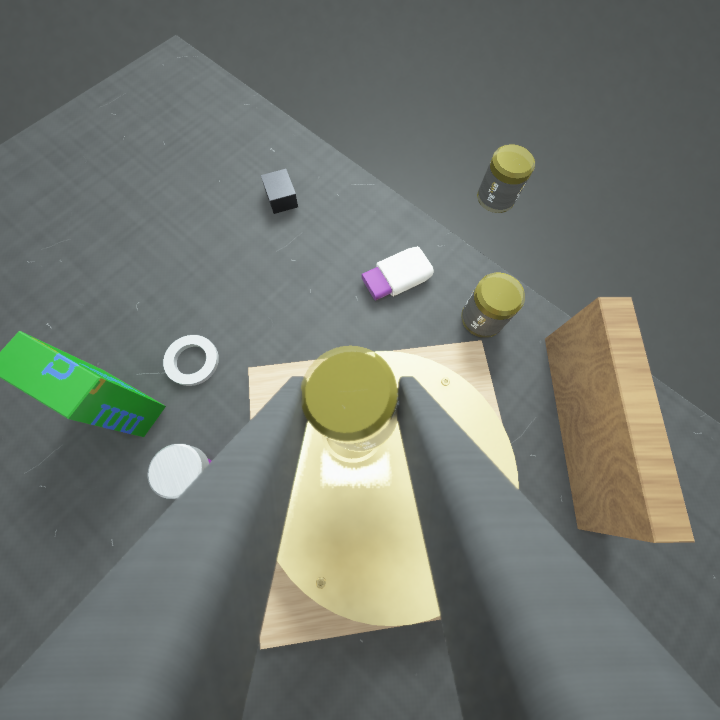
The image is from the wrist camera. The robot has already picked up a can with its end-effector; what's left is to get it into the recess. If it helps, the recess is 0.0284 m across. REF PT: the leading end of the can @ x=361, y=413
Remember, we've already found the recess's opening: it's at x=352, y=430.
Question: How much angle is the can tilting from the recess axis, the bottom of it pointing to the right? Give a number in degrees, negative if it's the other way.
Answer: +7
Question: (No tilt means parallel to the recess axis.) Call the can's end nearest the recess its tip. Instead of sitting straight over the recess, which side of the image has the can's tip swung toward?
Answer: Right
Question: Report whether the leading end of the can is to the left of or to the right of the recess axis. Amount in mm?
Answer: Right, 3.0 mm
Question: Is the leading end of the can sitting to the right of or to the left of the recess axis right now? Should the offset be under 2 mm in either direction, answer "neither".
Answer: Right
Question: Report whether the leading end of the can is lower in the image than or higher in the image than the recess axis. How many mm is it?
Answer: Lower, 2.9 mm
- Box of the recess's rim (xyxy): [325, 403, 380, 458]
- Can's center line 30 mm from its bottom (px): x=349, y=394
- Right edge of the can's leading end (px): x=393, y=413
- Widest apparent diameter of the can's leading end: 64 px
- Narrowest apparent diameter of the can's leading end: 63 px
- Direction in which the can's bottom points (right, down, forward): [0.11, 0.30, 0.95]
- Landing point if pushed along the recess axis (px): x=358, y=435
